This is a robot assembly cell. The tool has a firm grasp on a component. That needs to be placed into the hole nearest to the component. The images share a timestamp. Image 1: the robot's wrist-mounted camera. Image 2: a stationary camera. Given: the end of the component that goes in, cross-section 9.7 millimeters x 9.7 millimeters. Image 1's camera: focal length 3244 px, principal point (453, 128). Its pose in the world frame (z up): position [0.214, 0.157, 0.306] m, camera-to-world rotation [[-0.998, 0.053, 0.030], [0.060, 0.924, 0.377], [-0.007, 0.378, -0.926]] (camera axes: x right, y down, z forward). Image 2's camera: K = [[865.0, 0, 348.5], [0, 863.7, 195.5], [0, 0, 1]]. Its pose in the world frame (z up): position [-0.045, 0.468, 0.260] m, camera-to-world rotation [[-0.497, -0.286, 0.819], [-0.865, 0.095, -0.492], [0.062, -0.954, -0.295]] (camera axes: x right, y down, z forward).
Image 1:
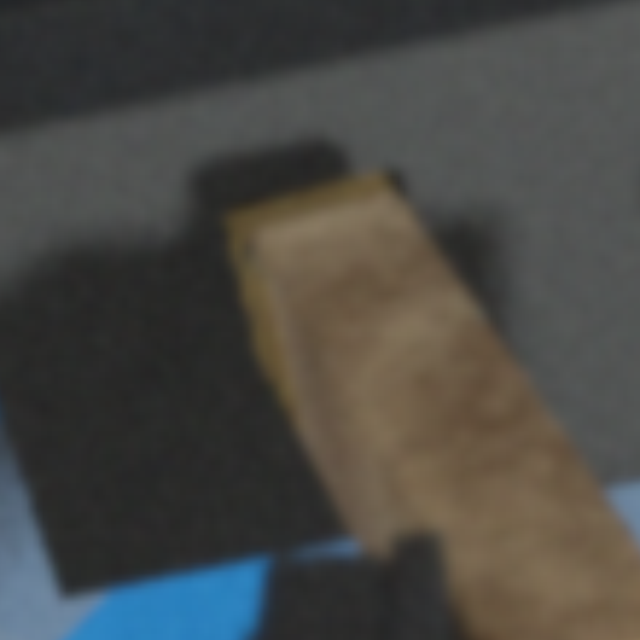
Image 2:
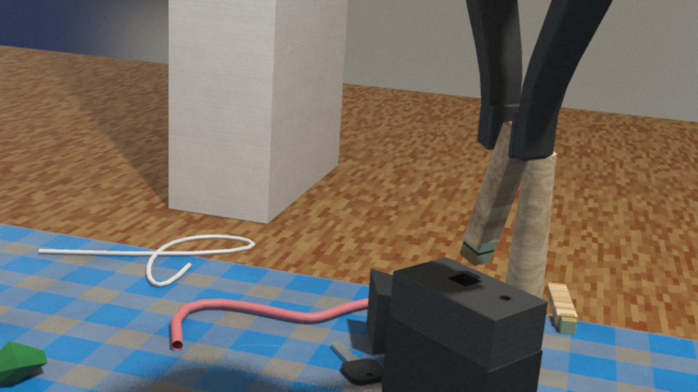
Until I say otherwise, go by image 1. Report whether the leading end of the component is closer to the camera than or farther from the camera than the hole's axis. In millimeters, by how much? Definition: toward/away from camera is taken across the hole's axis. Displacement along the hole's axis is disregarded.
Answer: closer, 4 mm

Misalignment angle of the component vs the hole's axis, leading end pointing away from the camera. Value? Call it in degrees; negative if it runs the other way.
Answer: 5

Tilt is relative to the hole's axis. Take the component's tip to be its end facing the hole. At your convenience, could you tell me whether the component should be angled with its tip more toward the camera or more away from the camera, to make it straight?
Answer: Toward

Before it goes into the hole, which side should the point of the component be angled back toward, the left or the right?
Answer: It should be angled back toward the right.

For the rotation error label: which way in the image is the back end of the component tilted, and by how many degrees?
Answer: Right, 14°
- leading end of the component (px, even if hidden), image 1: (318, 262)
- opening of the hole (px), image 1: (337, 264)
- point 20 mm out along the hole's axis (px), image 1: (323, 407)
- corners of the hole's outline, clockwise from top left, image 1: (231, 205), (400, 168), (441, 322), (275, 358)
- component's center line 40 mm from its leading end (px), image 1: (486, 545)
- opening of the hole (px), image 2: (464, 279)
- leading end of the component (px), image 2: (474, 258)
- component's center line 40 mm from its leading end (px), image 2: (502, 179)
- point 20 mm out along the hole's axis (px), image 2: (469, 236)
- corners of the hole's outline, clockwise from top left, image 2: (446, 278), (464, 273), (482, 281), (465, 286)
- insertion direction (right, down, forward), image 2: [-0.06, 0.95, 0.29]
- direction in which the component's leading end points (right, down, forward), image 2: [-0.22, 0.85, 0.47]
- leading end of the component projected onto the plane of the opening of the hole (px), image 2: (472, 277)
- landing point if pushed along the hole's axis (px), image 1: (325, 201)

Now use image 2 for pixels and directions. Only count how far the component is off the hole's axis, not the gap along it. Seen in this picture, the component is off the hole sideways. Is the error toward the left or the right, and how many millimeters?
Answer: Toward the right, 3 mm

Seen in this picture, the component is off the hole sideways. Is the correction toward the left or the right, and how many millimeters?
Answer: Toward the left, 3 mm
